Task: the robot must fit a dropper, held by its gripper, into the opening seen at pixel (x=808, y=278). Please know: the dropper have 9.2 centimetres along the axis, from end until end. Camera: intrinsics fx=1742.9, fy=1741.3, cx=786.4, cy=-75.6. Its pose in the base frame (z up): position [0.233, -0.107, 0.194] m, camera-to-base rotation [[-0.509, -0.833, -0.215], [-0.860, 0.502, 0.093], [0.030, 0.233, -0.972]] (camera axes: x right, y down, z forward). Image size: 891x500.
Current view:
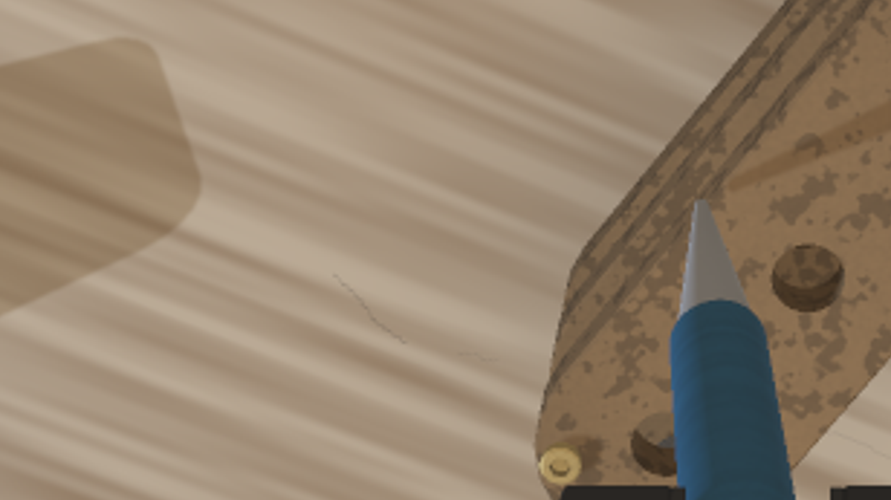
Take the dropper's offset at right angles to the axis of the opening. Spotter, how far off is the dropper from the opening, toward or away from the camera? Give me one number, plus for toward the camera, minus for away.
+8.8 mm
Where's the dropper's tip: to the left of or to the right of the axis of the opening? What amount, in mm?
Left, 10.3 mm
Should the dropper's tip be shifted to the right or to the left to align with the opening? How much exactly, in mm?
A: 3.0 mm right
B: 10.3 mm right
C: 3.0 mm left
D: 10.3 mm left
B
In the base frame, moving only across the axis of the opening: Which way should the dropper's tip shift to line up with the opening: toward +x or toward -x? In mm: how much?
-x, 12.7 mm
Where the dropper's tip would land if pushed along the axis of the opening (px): (701, 199)
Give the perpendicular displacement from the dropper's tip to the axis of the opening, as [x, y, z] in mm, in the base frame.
[-12.7, -4.7, 0.0]
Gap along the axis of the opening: 1.7 mm
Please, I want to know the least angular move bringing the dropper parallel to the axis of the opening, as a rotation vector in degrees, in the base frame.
[-3, 2, 0]
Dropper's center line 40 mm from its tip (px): (726, 412)
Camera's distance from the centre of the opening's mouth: 17.7 cm
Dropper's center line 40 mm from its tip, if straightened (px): (692, 413)
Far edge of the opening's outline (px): (809, 312)
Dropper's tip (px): (701, 205)
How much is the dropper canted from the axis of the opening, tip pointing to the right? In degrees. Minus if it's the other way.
-4
